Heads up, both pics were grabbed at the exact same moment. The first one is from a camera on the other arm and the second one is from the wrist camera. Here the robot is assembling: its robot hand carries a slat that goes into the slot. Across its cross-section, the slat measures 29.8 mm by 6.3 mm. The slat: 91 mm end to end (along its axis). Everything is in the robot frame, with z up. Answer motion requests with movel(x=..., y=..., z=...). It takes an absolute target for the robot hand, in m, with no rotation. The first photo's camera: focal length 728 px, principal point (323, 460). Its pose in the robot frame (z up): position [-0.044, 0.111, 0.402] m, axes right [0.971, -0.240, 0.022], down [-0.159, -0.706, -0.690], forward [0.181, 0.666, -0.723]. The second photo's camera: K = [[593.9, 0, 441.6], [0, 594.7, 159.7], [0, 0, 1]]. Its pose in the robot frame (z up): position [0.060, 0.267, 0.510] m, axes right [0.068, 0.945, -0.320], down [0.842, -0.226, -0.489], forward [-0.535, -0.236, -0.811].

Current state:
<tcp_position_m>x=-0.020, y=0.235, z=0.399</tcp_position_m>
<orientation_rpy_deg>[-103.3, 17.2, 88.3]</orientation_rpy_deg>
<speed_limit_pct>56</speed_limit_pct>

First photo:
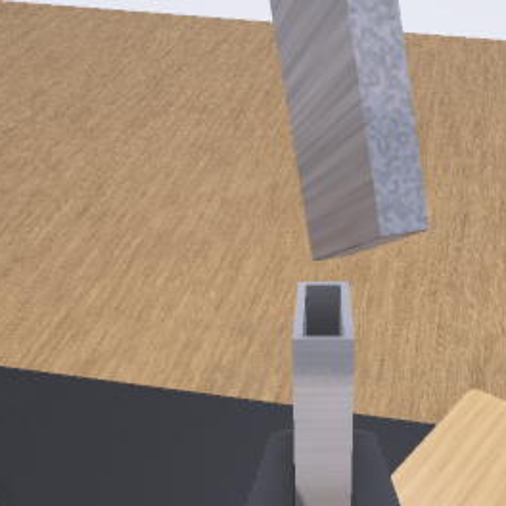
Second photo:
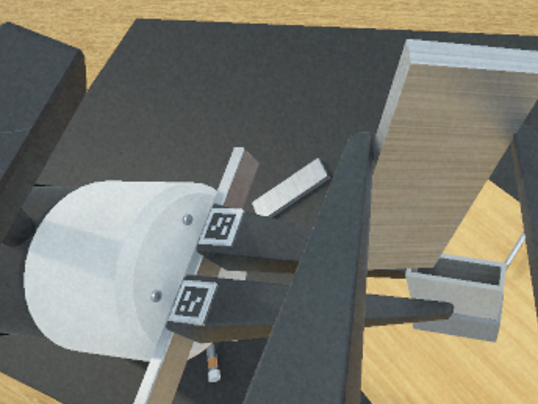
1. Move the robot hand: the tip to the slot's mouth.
movel(x=-0.021, y=0.252, z=0.378)
